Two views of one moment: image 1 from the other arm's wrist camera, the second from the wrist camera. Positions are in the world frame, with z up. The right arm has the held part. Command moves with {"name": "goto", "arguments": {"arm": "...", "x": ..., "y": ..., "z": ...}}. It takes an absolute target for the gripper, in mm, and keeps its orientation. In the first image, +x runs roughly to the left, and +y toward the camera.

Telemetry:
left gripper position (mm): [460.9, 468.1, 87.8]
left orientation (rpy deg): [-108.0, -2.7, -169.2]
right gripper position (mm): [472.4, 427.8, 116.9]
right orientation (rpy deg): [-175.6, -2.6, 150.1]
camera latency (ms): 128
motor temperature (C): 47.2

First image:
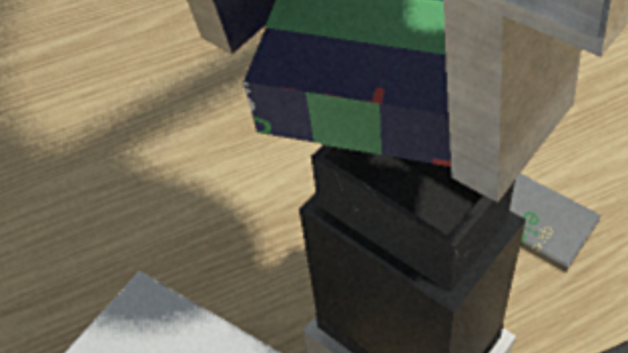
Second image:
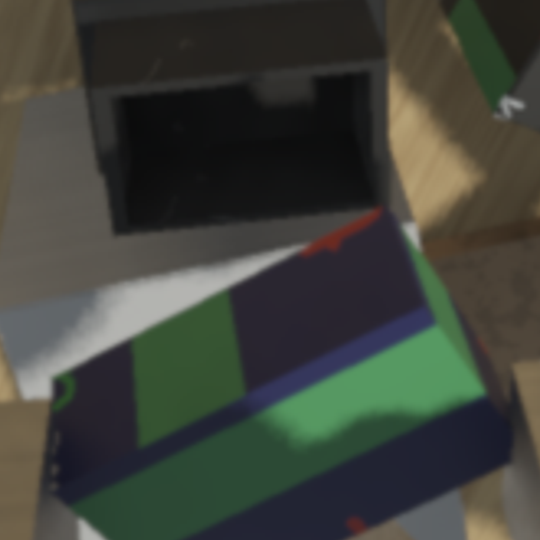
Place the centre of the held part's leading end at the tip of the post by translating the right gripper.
{"name": "goto", "arguments": {"arm": "right", "x": 469.1, "y": 421.5, "z": 91.4}}
